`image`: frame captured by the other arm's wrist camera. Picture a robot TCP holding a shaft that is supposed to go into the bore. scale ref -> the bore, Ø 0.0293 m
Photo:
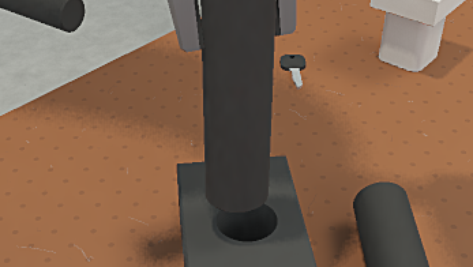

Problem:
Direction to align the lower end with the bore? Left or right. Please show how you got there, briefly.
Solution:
Lower end at (236, 196), bore at (246, 220)
Gap along the axis ≈ 16.5 mm
Pushed straight in, it lands at (236, 222)
Its miss has a component of 10.1 px left
Scale that way ≈ 2.12 px/mm
Offset = 10.1 / 2.12 = 4.8 mm
So: Right
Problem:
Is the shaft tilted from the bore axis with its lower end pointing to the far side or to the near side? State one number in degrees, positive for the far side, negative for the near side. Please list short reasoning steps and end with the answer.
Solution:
If it were straight, the shaft would be seen about 49° from end-on
It's seen about 55° from end-on
Its upper end leans 55 - 49 = 6° to the far side, so its lower end points to the near side
So: -6
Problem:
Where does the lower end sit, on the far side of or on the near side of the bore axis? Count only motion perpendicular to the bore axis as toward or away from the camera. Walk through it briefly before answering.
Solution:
Lower end at (236, 196), bore at (246, 220)
Gap along the axis ≈ 16.5 mm
Pushed straight in, it lands at (236, 222)
Its miss has a component of 2.5 px to the near side
Scale that way ≈ 1.44 px/mm
Offset = 2.5 / 1.44 = 1.7 mm
So: Near side
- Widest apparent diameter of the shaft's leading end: 56 px
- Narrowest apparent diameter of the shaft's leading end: 32 px
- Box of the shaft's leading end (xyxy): [208, 180, 265, 212]
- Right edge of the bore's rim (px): (277, 220)
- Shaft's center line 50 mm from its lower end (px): (237, 97)
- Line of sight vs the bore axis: 47°
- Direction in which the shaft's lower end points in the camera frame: [0.03, 0.80, 0.61]
